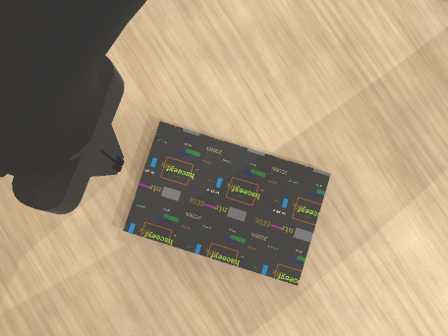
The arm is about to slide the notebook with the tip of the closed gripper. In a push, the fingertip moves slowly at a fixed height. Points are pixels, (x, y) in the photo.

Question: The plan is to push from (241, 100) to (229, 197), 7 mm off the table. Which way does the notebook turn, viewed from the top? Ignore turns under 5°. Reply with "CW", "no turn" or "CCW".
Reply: no turn
